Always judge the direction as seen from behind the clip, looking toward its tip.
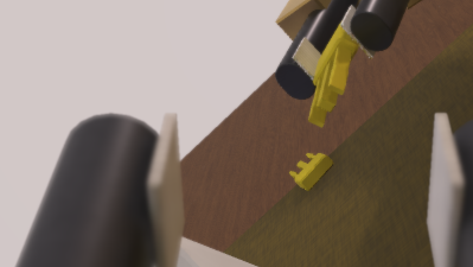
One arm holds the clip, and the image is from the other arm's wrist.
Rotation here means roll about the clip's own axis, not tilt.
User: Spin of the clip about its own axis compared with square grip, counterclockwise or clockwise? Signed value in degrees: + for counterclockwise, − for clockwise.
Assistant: -21

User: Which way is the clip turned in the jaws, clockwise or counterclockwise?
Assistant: Clockwise

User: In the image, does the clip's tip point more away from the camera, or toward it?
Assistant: Toward
